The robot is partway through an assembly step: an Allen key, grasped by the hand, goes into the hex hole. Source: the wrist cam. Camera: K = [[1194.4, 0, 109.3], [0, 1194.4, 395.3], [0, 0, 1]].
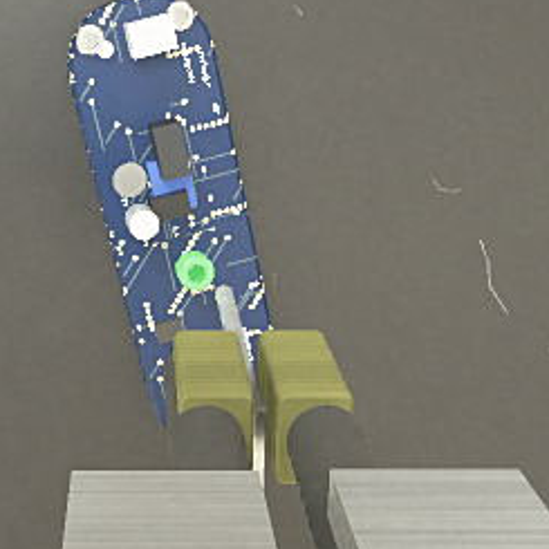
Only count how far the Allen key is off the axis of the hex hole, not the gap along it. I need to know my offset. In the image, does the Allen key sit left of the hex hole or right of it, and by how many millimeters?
Right of it, 2.7 mm

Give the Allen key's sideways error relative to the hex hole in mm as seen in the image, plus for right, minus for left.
+2.7 mm

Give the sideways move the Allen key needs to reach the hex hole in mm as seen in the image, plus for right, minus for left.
-2.7 mm

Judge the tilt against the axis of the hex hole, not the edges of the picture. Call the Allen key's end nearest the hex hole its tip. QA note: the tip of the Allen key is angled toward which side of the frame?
Right

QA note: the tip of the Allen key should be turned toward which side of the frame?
Left
